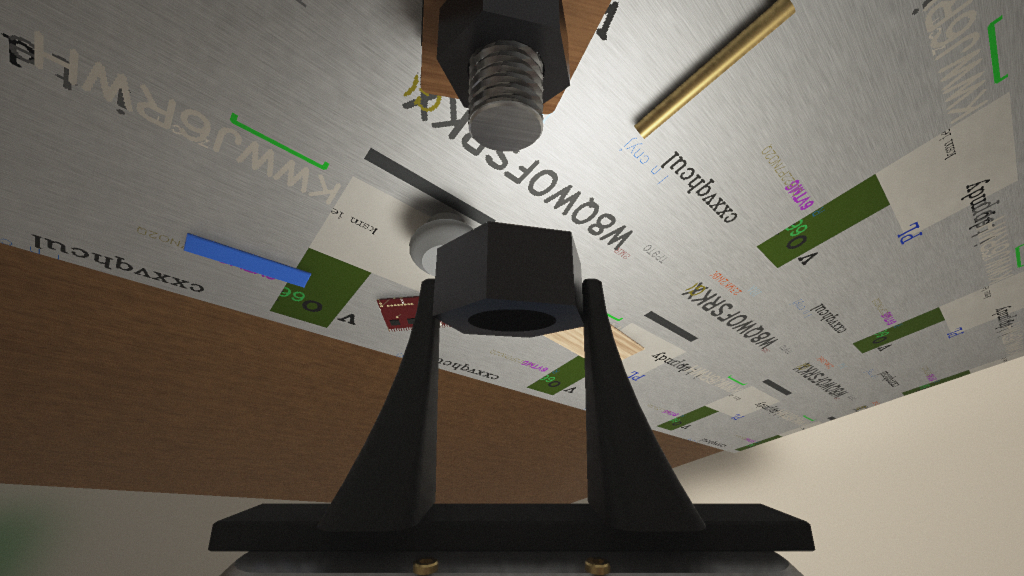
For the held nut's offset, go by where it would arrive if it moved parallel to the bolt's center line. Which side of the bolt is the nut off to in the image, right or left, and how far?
Right, 2.0 mm

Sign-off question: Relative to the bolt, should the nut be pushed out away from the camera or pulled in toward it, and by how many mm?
In toward the camera, 7.0 mm

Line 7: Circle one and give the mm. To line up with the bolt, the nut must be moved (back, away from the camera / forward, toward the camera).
Forward, toward the camera, 7.0 mm

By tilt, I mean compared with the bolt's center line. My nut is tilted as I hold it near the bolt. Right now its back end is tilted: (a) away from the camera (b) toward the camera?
b

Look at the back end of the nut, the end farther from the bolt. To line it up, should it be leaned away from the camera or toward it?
Away
